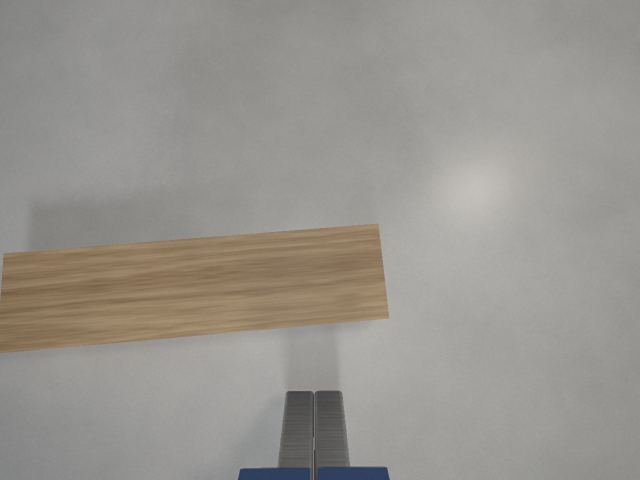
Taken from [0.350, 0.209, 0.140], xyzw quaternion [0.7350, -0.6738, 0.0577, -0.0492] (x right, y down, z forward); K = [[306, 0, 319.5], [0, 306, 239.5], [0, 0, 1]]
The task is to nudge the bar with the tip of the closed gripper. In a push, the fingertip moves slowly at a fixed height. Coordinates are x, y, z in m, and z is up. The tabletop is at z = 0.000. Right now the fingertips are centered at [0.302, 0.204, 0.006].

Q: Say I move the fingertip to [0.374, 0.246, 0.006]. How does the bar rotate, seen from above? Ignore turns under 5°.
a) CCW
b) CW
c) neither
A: a
